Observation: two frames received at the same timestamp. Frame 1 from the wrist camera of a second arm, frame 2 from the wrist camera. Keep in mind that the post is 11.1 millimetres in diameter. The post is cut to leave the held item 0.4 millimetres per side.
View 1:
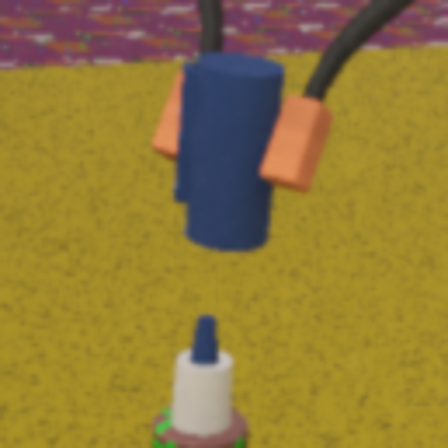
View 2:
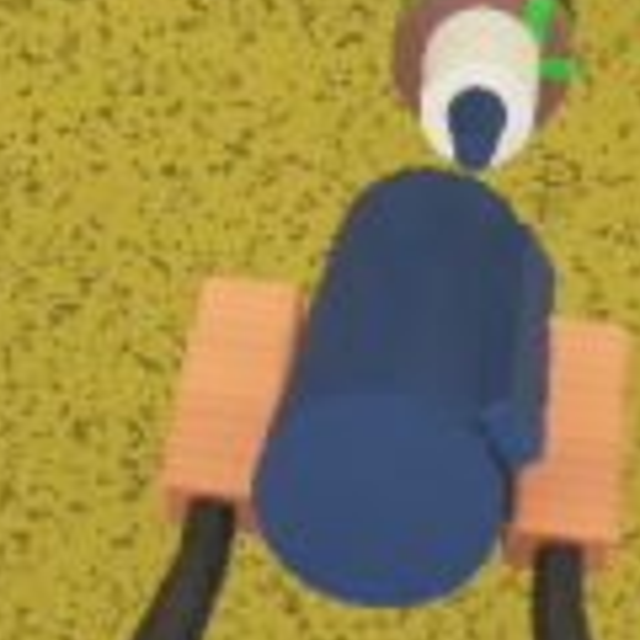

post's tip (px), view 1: [206, 318]
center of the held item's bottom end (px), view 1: [226, 237]
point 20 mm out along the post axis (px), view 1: [212, 213]
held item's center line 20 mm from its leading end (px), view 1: [236, 129]
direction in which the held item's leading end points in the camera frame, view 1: [-0.16, 0.91, 0.38]
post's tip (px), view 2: [473, 154]
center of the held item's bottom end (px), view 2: [431, 254]
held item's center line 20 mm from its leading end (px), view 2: [400, 395]
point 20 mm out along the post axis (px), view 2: [461, 268]
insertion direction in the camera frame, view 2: [0.04, -0.33, 0.94]
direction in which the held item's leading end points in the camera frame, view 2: [0.07, -0.31, 0.95]
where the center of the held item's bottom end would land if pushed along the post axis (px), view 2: [443, 166]
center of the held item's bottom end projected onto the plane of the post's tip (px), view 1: [222, 318]
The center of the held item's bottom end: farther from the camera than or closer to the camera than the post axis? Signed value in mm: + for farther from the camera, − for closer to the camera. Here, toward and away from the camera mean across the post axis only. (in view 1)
0.0
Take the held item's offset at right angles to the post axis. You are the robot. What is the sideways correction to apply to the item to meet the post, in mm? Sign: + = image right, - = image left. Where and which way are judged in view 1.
-2.7 mm
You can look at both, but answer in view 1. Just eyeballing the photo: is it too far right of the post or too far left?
It's too far right.
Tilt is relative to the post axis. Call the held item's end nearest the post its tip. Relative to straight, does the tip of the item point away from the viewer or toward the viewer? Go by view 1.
away
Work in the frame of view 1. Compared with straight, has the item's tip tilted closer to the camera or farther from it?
Farther from the camera.
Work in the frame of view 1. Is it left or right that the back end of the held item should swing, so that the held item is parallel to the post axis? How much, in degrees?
1 deg left
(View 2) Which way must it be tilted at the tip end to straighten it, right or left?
left
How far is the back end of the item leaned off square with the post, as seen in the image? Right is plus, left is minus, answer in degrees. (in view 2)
-2°
